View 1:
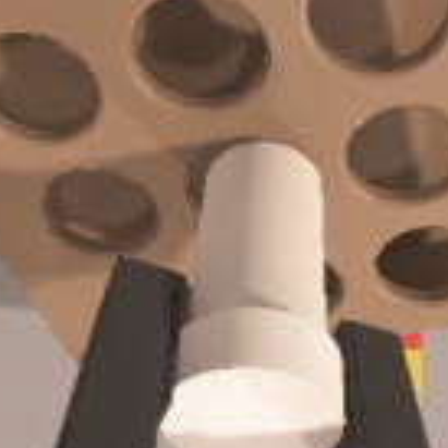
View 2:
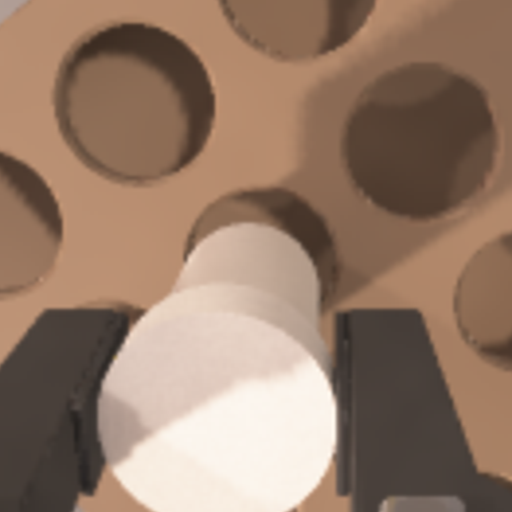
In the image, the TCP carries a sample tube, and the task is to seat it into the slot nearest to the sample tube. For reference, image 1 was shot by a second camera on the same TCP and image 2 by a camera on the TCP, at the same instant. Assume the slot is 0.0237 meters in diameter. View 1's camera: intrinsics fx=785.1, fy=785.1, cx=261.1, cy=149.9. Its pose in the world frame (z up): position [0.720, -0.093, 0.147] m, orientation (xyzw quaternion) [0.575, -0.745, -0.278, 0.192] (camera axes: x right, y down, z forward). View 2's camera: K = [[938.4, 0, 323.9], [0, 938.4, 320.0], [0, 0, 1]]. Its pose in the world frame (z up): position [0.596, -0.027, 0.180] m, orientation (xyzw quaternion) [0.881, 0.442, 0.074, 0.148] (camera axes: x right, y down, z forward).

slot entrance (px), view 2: [262, 263]
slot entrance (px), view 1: [247, 187]
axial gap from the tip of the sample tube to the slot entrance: 1.7 mm
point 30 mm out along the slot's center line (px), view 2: [248, 325]
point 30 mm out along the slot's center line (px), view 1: [239, 308]
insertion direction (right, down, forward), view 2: [0.00, -0.33, 0.95]
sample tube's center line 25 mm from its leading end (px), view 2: [237, 342]
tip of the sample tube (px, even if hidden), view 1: [263, 183]
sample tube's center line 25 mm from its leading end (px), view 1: [258, 283]
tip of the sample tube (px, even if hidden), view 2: [250, 288]

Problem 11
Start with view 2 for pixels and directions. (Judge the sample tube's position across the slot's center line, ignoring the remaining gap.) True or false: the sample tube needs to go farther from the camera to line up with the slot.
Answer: False

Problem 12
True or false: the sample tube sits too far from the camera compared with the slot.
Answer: True
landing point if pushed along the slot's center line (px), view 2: [251, 285]
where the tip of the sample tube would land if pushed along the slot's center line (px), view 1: [263, 177]
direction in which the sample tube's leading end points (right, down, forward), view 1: [0.04, -0.63, 0.77]

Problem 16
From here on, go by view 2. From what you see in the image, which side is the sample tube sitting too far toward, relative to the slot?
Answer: The left
